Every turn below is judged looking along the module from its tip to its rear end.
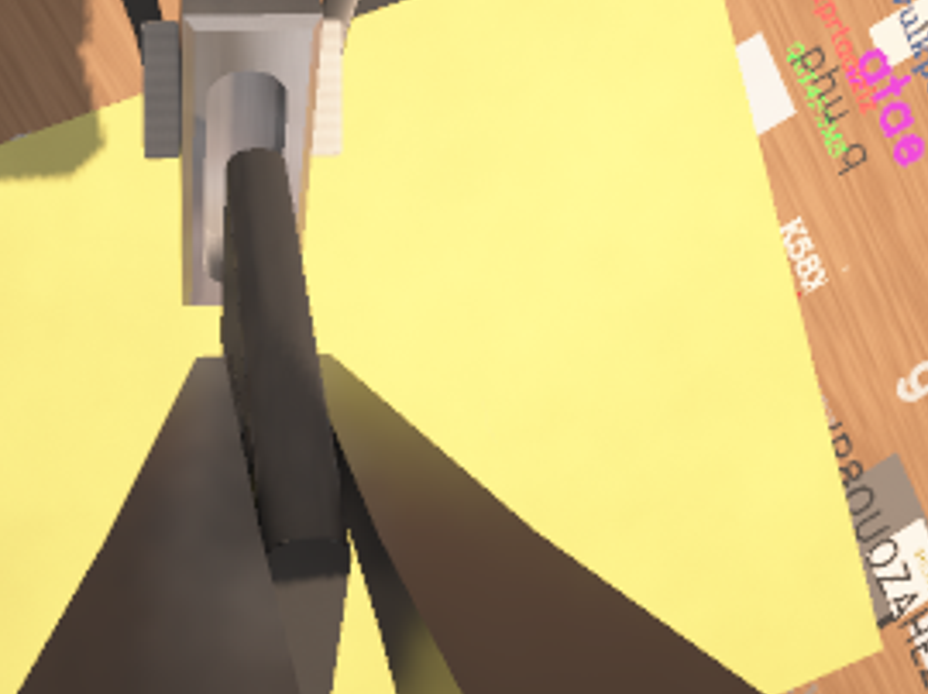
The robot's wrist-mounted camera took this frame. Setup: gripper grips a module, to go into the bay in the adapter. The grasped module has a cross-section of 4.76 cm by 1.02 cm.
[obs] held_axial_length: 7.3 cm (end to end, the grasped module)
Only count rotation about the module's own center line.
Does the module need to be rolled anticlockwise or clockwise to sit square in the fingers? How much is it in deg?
0°
